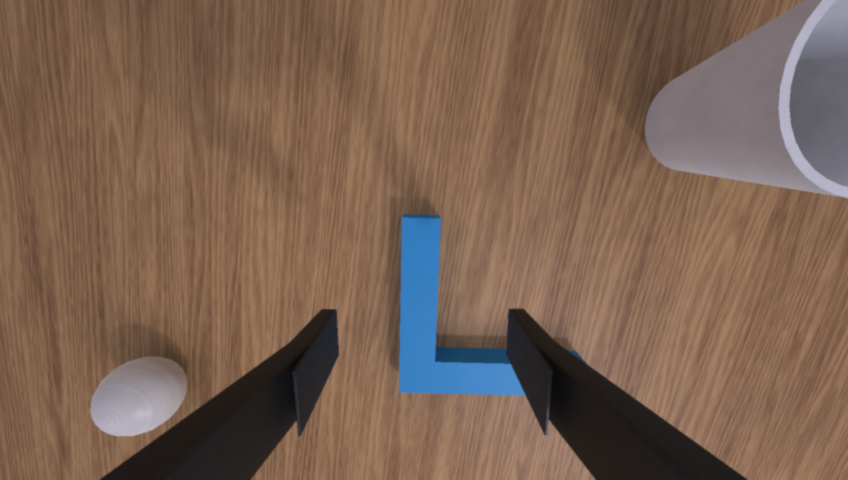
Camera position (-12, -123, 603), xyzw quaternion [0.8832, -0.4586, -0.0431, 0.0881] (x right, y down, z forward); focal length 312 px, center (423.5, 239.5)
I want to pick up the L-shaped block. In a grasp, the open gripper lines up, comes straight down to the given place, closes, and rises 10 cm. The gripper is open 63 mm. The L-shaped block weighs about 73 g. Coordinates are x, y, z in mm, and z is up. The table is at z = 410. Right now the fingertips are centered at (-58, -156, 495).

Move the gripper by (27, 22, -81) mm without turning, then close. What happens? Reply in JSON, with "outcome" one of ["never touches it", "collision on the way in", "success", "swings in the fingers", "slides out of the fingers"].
{"outcome": "success"}

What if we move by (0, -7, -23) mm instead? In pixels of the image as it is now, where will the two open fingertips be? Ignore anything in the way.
(365, 316) and (506, 315)

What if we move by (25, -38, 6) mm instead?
(463, 343) and (640, 342)
